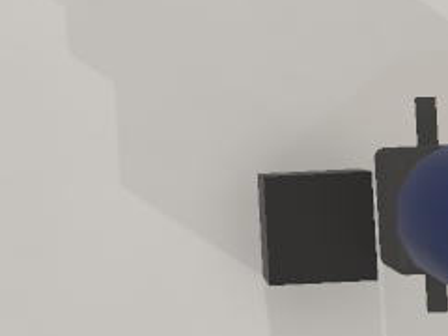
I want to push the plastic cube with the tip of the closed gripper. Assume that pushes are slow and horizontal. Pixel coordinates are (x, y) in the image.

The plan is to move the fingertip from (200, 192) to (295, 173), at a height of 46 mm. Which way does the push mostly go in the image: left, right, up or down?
right

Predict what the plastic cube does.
It slides, and turns clockwise by about 25° (seen from above).
